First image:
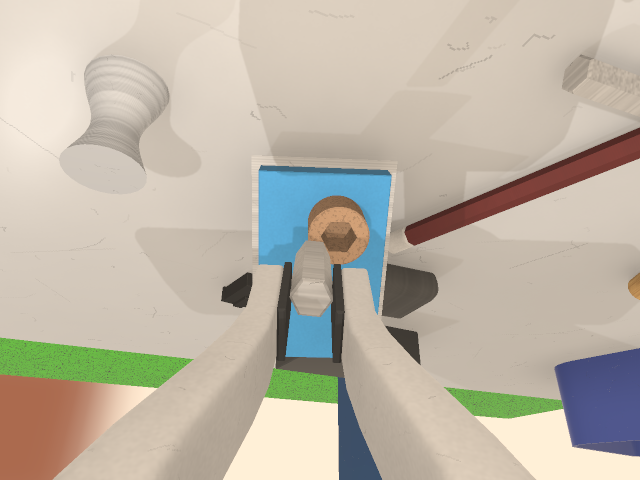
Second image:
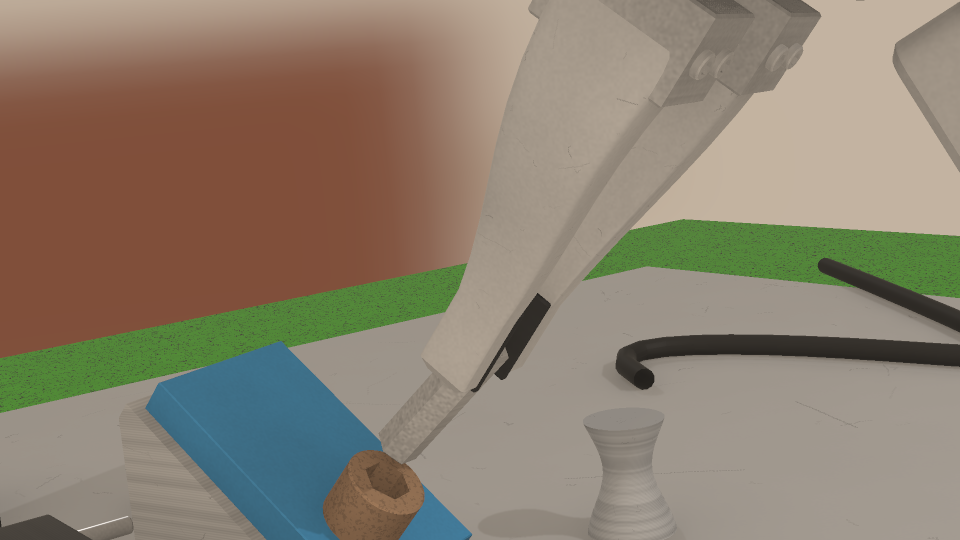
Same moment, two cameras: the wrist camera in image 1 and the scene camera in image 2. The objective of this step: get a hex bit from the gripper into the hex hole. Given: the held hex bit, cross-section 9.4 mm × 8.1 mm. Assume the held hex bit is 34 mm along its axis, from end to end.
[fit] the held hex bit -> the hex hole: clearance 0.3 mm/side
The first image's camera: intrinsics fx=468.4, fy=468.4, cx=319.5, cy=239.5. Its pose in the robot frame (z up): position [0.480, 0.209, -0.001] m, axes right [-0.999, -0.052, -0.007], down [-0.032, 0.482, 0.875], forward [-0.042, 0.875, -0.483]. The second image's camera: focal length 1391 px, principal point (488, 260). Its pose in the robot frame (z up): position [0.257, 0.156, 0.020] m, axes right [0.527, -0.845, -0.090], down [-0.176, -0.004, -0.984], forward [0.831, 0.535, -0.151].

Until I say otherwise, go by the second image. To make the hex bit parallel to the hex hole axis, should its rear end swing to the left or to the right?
Left

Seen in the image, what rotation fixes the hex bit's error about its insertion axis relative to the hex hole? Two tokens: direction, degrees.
anticlockwise 4

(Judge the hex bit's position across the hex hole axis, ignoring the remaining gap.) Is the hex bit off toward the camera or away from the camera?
away from the camera
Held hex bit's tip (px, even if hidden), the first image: (313, 254)
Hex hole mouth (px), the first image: (338, 237)
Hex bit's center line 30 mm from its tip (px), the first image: (311, 292)
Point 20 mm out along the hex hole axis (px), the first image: (344, 266)
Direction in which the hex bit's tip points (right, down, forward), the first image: [0.00, -0.23, 0.97]
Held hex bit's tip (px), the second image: (395, 447)
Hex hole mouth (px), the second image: (387, 480)
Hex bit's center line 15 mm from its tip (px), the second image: (436, 402)
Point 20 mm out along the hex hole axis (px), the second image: (433, 410)
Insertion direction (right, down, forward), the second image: [-0.48, 0.75, 0.46]
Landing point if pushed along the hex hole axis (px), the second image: (391, 453)
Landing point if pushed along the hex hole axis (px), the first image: (313, 252)

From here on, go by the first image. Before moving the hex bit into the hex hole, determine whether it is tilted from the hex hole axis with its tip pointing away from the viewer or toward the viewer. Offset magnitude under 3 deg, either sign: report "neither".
Away

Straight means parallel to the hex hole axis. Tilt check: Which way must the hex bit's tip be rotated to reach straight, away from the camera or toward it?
The tip must be rotated 7° toward the camera.

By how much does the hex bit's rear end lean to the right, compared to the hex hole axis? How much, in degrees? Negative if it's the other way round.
-1

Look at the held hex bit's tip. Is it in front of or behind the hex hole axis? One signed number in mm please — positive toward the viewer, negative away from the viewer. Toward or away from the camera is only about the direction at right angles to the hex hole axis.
-3.7

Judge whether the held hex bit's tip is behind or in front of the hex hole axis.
Behind
